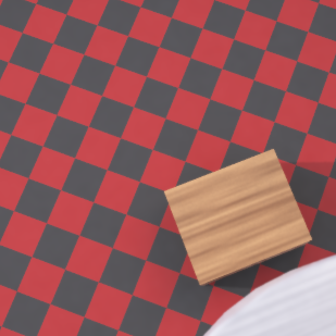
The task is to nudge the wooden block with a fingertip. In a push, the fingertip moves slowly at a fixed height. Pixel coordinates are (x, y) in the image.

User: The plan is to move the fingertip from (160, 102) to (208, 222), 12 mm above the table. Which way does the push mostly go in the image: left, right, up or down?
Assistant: down

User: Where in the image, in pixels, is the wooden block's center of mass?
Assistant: (237, 219)

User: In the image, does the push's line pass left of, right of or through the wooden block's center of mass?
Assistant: Left of it

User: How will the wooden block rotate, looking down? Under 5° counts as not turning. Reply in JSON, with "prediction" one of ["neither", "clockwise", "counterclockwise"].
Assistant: {"prediction": "counterclockwise"}
